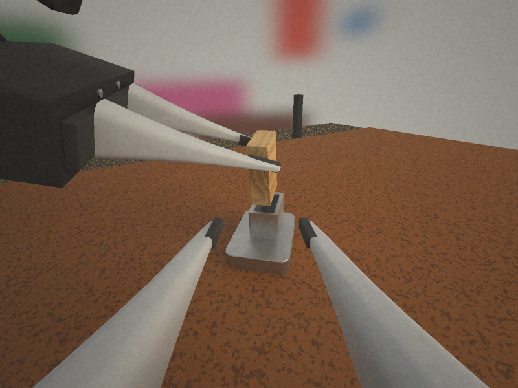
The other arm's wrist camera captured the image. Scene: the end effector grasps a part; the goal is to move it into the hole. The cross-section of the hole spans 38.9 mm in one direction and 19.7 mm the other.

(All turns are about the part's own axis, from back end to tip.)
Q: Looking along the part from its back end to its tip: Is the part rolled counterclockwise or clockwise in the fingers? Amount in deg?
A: Clockwise, 26°
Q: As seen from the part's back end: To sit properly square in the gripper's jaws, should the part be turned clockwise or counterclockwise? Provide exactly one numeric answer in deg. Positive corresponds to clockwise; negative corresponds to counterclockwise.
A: -26
